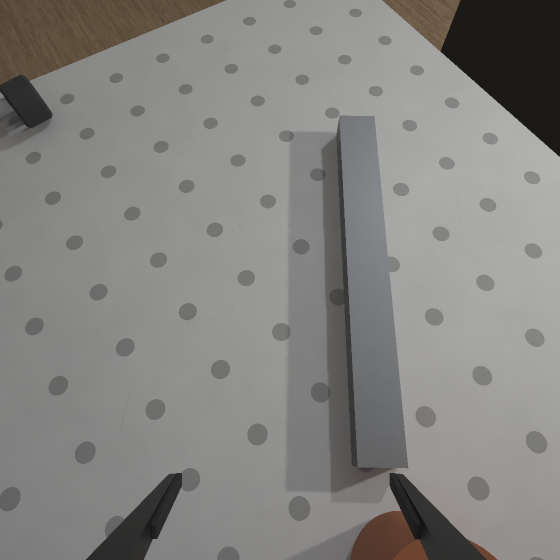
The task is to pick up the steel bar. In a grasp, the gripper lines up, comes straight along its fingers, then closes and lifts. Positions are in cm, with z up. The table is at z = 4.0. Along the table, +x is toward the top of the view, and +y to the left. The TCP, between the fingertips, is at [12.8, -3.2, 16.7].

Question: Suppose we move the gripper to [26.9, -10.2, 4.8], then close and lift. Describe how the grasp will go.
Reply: It's held firmly, and lifts cleanly.

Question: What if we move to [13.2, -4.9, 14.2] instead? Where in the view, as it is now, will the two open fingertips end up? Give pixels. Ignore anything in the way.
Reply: [235, 465] and [413, 465]

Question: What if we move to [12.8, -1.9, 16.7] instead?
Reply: [146, 478] and [353, 479]
